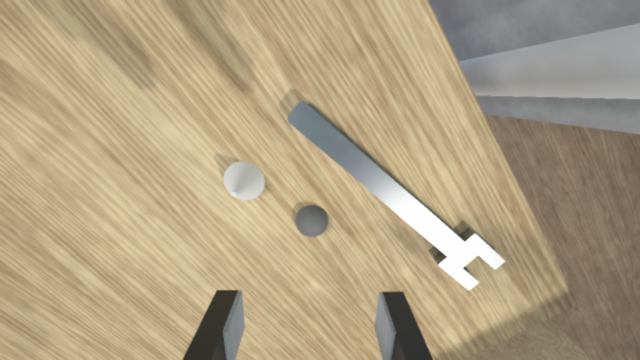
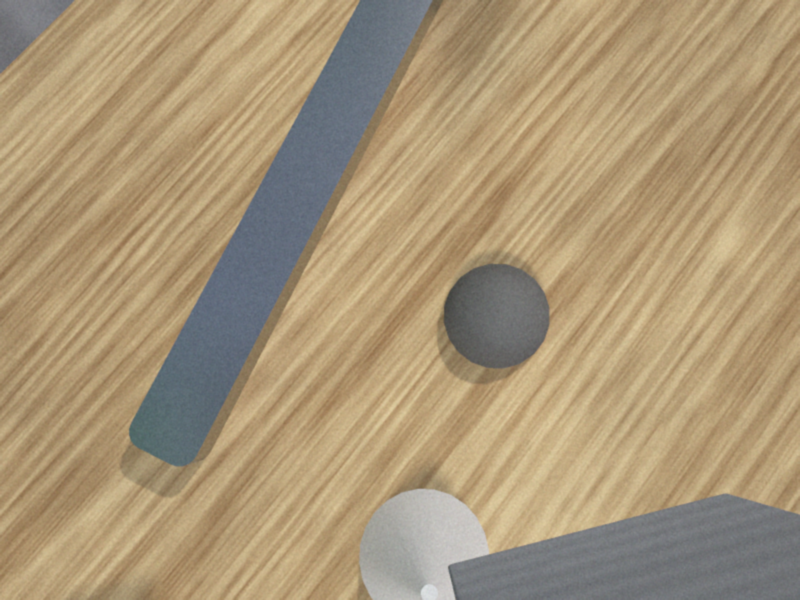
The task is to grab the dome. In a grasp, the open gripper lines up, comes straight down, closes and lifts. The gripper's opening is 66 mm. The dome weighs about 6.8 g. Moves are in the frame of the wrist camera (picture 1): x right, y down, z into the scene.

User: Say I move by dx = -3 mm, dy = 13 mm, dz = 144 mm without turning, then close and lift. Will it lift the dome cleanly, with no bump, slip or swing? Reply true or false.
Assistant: false

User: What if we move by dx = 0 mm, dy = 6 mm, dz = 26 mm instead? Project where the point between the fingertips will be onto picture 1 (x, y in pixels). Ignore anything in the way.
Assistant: (312, 298)

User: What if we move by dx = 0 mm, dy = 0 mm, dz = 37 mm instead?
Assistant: (312, 280)

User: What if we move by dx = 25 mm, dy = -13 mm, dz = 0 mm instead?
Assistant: (360, 282)

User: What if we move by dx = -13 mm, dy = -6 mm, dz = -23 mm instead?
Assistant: (277, 323)

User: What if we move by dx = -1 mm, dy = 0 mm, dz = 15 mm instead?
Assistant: (309, 295)

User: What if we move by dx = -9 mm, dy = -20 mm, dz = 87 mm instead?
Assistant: (303, 232)
